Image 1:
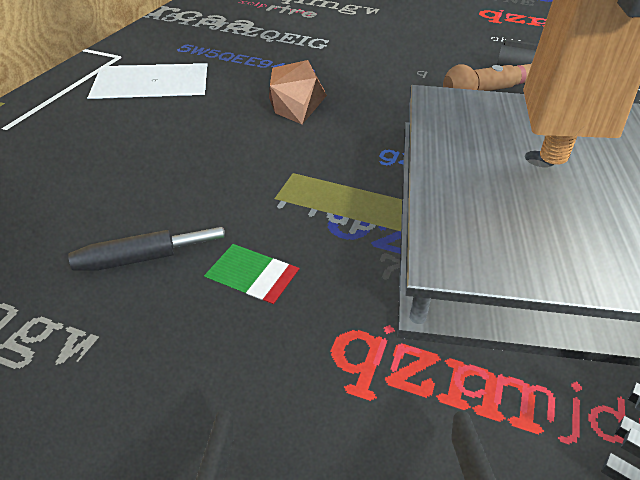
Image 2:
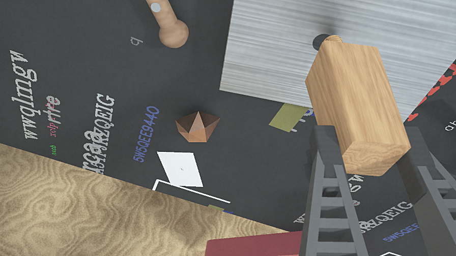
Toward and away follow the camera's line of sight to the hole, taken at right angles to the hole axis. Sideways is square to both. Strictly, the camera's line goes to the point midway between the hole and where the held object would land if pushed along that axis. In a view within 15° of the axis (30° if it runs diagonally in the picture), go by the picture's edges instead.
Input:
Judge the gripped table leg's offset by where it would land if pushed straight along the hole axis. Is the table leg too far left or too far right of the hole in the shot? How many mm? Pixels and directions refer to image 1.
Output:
Right, 4 mm

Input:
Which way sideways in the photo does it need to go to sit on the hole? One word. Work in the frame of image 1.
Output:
left

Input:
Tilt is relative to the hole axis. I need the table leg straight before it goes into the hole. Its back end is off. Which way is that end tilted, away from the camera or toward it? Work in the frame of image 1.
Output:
Toward the camera.

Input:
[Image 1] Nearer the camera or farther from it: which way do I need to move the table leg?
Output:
Farther from it.
